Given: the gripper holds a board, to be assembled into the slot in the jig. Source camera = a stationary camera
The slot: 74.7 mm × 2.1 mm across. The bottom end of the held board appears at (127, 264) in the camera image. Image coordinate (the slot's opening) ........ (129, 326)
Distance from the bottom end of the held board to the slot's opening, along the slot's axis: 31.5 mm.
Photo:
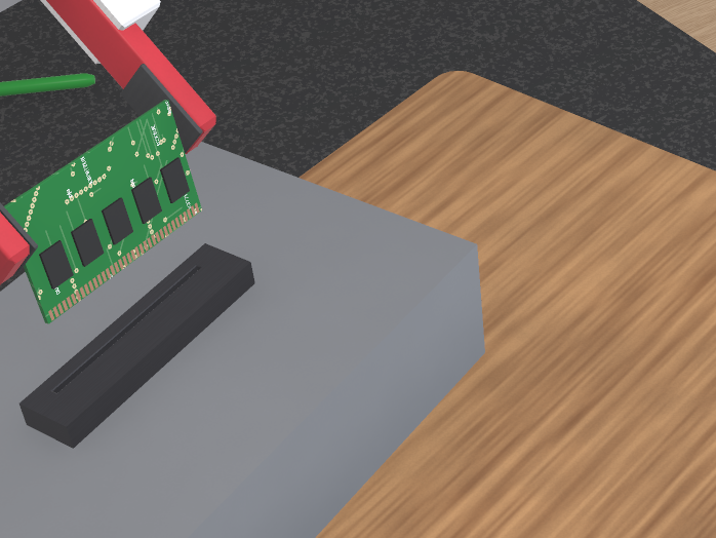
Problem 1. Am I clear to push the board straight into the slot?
Not yet. Swing the board's back end 3.6° right and 10.7° toward the camera, pivoting on its leading end. Shift the board 5 mm left and 6 mm away from the camera. Then push it straight in.
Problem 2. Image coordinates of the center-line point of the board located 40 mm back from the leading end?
(90, 158)
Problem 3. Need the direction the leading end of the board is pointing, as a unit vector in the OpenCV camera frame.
[0.18, 0.81, 0.55]
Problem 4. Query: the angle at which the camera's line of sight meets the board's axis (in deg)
62.7°
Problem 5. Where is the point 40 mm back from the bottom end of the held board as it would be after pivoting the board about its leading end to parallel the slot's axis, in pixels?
(101, 167)
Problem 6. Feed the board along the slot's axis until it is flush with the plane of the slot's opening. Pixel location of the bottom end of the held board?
(145, 334)
